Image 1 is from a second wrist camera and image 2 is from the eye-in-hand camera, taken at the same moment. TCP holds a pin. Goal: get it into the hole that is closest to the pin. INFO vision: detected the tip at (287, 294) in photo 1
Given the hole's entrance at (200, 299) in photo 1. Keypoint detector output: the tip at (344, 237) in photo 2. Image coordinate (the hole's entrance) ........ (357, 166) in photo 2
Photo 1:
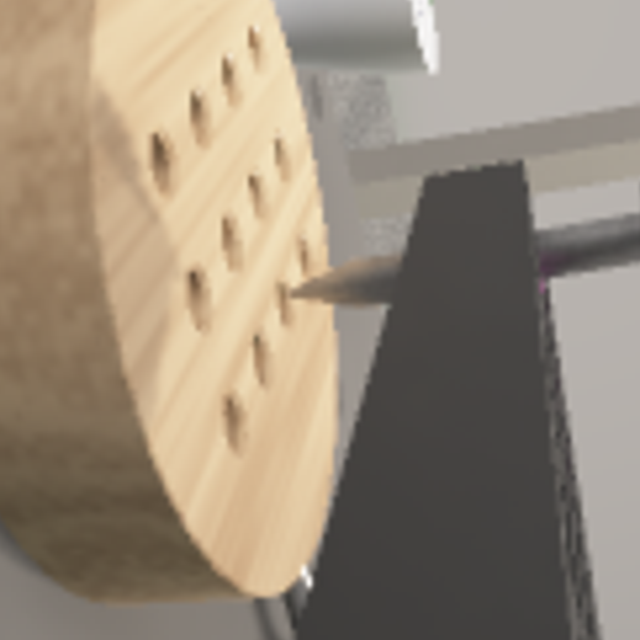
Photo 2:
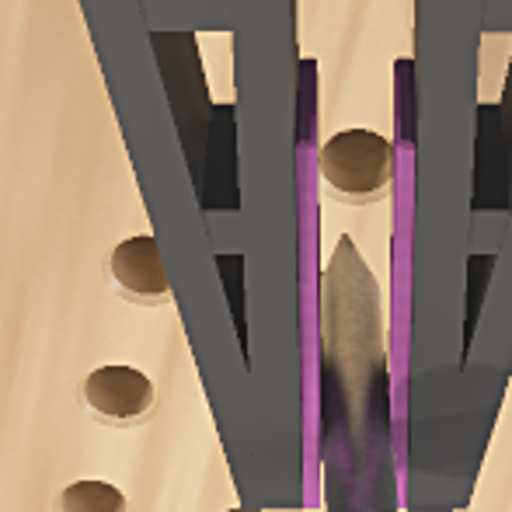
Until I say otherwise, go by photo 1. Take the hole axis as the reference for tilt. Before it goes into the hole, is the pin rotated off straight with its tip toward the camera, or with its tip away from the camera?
It's rotated with its tip away from the camera.
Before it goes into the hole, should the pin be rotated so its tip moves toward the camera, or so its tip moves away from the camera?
It should be rotated so its tip moves toward the camera.
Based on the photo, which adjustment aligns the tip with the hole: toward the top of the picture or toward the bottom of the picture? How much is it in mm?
0.6 mm up
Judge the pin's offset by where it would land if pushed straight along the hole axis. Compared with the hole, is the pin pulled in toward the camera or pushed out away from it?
Pushed out
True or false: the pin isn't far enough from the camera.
False
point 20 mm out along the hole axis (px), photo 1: (394, 274)
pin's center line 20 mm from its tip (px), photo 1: (484, 264)
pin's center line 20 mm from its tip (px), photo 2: (355, 404)
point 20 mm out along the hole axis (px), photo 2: (357, 325)
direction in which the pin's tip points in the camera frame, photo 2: [-0.04, -0.66, 0.75]
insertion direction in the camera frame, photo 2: [0.00, -0.69, 0.73]
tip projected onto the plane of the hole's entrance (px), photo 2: (345, 170)
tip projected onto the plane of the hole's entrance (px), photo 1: (203, 304)
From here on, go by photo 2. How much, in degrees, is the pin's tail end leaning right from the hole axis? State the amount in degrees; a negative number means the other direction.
2
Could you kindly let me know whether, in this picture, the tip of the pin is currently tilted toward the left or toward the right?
The tip is tilted toward the left.
